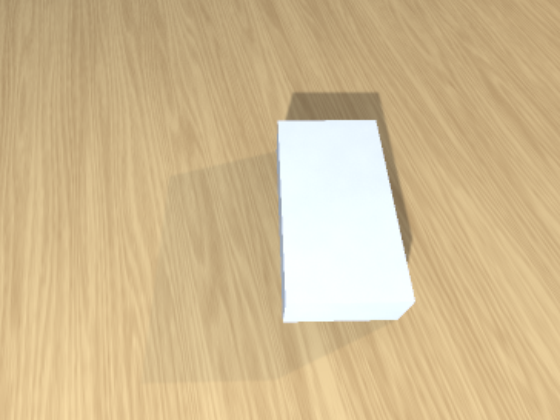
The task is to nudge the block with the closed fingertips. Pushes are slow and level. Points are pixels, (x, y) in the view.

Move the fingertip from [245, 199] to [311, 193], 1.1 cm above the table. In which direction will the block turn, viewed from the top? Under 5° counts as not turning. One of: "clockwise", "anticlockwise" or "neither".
clockwise

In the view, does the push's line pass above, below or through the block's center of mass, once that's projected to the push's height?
Above it

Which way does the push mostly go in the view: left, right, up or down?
right
